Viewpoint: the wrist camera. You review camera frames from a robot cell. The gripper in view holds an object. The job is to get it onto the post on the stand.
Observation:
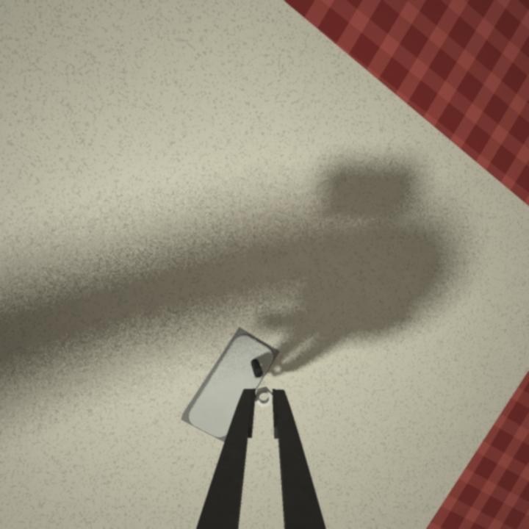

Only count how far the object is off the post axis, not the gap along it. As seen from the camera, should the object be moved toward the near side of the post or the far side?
near
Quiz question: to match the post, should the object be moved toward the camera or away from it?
Toward it
